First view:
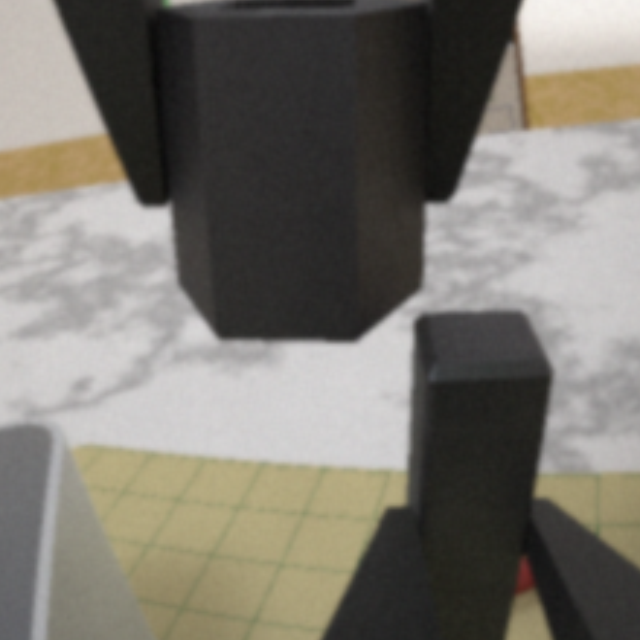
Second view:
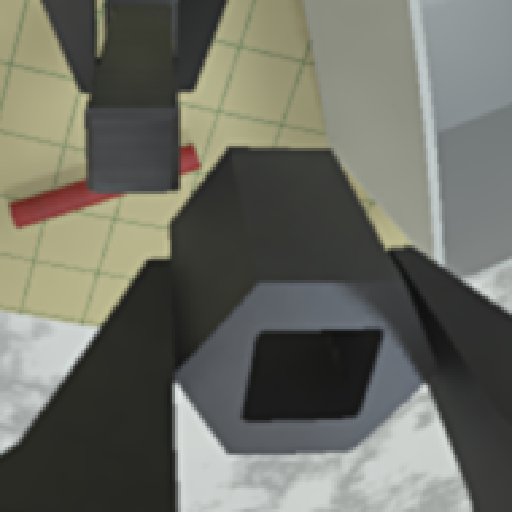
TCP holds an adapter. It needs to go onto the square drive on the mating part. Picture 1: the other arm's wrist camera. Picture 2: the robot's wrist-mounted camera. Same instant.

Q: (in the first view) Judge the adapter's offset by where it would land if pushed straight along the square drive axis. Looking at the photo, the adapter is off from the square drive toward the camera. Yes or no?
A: No

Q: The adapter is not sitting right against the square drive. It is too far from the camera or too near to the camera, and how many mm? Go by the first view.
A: Too far from the camera, by 10 mm.

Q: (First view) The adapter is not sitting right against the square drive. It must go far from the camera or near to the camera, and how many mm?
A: Near to the camera, by 10 mm.

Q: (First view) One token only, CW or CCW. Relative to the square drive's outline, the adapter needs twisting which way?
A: CCW

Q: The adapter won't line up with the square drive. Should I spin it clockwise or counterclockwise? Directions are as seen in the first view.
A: Spin it 4° counterclockwise.

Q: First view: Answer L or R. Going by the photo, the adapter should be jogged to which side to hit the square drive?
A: R

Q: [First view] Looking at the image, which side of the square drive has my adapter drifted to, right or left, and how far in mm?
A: Left, 20 mm
